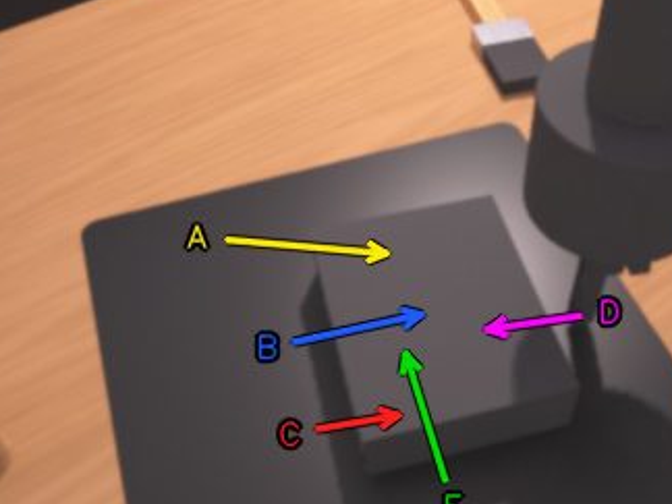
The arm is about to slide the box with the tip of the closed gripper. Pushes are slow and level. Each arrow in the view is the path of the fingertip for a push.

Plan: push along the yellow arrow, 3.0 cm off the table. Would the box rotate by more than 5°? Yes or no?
Yes
